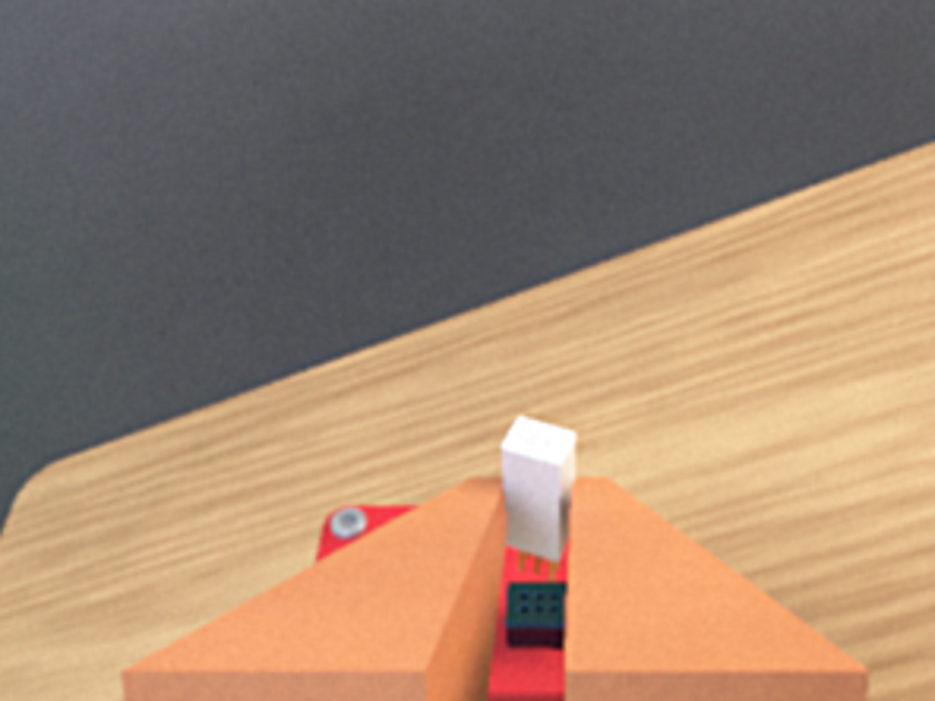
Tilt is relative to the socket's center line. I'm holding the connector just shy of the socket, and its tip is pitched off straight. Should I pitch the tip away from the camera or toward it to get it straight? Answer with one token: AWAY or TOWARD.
AWAY
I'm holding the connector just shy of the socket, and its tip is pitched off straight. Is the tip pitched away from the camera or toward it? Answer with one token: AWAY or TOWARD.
TOWARD
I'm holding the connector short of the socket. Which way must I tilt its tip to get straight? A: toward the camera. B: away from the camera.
B
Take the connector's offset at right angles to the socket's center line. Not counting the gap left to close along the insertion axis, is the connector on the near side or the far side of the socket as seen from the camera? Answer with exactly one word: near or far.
near
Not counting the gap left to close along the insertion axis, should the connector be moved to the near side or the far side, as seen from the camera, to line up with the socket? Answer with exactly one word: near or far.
far
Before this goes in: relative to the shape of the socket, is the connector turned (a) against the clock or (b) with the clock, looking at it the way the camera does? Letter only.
b
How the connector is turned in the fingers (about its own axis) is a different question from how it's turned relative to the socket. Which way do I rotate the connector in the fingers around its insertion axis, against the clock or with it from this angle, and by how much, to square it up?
Against the clock, 20°
